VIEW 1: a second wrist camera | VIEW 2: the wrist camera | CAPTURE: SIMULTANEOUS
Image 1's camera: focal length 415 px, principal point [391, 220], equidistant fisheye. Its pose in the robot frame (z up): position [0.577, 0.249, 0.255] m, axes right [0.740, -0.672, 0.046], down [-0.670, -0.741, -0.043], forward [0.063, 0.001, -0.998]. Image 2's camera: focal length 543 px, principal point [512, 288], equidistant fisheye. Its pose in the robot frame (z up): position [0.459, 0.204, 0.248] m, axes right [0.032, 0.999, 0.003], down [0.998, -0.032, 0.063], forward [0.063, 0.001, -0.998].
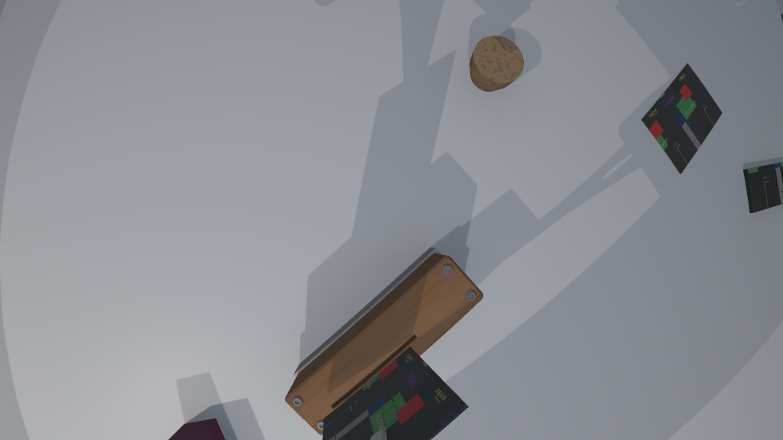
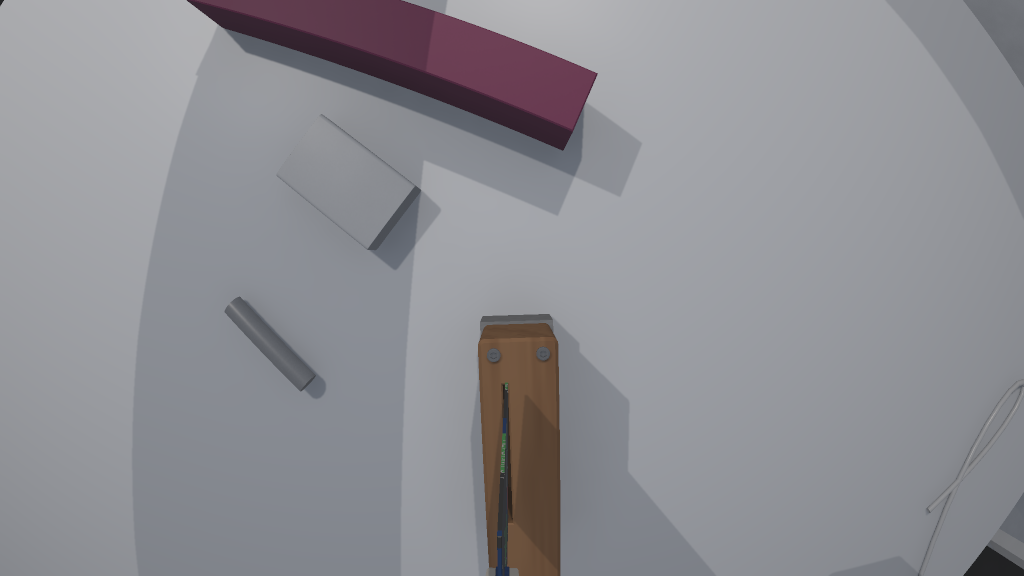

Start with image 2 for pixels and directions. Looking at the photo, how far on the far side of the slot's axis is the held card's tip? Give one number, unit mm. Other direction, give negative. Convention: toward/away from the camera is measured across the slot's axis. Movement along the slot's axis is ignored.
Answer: -4.2
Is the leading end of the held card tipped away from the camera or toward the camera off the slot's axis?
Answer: Toward
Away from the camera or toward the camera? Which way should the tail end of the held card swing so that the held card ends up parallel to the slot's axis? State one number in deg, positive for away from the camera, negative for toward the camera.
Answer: -6
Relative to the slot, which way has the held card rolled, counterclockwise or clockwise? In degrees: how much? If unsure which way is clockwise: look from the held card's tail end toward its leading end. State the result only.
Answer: 2 deg clockwise
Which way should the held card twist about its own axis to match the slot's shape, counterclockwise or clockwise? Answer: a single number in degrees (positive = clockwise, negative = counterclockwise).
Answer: -2
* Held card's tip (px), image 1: [367, 384]
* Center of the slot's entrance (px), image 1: [373, 373]
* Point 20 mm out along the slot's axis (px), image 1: [373, 387]
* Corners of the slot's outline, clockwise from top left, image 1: [331, 405], [413, 335], [416, 338], [334, 407]
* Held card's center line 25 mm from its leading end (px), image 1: [371, 400]
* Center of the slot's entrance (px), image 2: [507, 457]
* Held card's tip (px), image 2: [506, 454]
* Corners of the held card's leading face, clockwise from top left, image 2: [505, 386], [507, 386], [508, 514], [505, 514]
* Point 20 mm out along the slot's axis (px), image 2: [507, 479]
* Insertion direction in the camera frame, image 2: [0.00, -0.06, 1.00]
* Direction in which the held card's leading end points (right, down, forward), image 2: [0.01, -0.17, 0.99]
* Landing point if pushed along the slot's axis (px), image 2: [506, 447]
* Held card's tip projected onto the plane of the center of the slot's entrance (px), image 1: [367, 378]
